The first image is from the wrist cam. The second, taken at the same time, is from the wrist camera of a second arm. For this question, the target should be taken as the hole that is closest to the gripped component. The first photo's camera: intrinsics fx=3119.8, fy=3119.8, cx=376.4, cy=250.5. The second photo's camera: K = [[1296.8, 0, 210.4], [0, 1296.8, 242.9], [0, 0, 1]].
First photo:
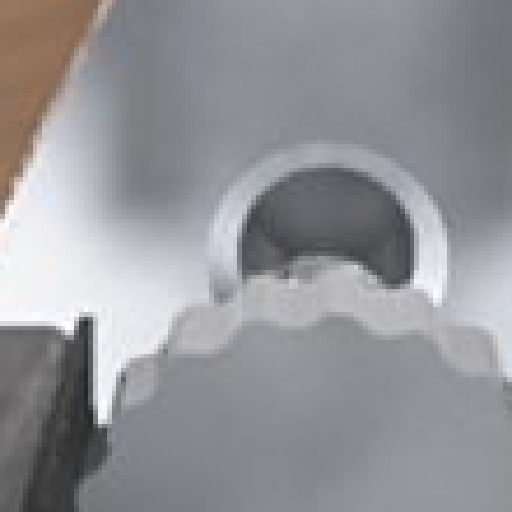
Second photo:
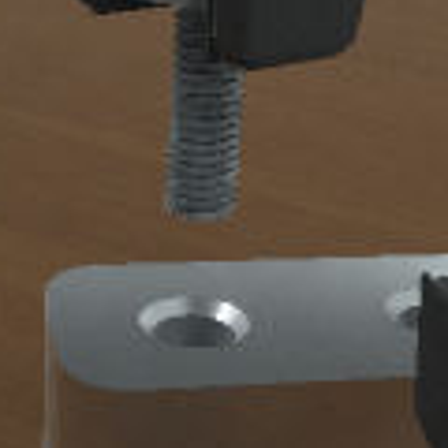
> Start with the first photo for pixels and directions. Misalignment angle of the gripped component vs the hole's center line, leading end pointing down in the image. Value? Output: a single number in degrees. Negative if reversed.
0
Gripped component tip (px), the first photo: (321, 332)
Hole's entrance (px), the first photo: (327, 260)
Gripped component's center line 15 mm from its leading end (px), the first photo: (320, 425)
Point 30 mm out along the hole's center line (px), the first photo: (326, 432)
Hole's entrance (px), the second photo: (194, 321)
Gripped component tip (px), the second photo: (200, 208)
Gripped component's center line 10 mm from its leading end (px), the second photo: (205, 122)
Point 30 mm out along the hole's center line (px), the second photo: (210, 70)
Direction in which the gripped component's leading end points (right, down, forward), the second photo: [-0.06, 0.91, 0.40]
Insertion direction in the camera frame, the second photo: [-0.06, 0.91, 0.40]
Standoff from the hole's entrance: 14.0 mm
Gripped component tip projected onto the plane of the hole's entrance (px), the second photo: (193, 320)
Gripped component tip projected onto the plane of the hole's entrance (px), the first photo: (322, 260)
